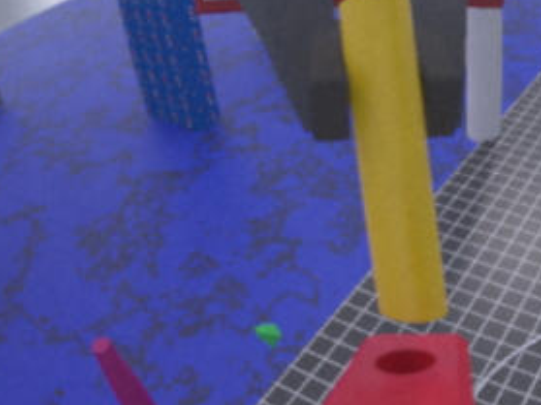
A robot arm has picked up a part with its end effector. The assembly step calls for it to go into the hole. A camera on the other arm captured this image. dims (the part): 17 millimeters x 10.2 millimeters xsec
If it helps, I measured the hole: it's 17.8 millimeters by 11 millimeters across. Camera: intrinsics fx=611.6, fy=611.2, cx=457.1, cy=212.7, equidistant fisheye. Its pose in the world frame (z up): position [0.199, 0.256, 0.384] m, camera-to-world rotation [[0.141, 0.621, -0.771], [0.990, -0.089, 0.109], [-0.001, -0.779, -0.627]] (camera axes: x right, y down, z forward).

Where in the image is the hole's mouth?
(405,360)
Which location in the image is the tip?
(412,309)
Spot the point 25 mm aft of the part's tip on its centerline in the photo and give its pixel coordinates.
(392,166)
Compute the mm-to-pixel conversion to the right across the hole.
5.6
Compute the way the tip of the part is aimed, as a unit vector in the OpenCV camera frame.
[0.12, 0.98, 0.14]
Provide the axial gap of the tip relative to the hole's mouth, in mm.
9.5
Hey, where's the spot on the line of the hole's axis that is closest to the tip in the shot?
(403,308)
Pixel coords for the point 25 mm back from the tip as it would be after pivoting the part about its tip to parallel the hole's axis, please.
(408,165)
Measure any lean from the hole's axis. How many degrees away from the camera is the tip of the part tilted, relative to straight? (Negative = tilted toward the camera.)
6°
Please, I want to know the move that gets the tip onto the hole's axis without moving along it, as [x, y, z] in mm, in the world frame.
[-1.1, -1.5, -0.7]
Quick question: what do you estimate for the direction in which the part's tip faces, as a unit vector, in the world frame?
[0.52, 0.05, -0.85]
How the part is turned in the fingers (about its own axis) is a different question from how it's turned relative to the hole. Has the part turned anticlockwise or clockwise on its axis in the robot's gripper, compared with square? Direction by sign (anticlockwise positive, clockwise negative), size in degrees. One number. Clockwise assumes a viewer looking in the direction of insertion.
19
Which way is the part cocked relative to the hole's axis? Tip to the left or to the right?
right
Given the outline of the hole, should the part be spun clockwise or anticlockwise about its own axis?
clockwise
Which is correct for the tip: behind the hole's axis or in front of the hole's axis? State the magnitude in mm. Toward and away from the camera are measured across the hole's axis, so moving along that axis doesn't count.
1.3 mm in front
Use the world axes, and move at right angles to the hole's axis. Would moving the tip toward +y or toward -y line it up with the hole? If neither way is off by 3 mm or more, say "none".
none
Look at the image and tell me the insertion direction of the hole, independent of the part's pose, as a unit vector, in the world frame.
[0.61, -0.07, -0.79]
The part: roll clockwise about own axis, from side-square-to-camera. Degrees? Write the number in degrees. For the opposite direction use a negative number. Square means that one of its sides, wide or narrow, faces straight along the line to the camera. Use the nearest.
-25
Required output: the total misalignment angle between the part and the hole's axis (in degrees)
9
